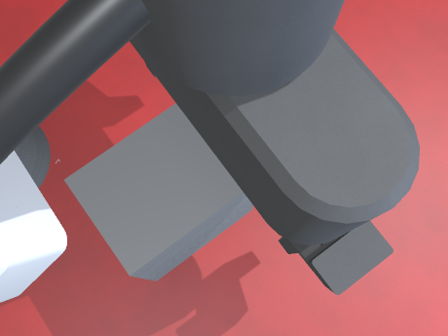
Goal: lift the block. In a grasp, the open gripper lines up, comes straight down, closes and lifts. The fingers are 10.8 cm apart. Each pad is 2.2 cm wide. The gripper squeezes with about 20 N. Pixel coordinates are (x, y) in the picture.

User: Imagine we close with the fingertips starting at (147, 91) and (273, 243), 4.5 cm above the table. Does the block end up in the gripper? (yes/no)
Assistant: yes
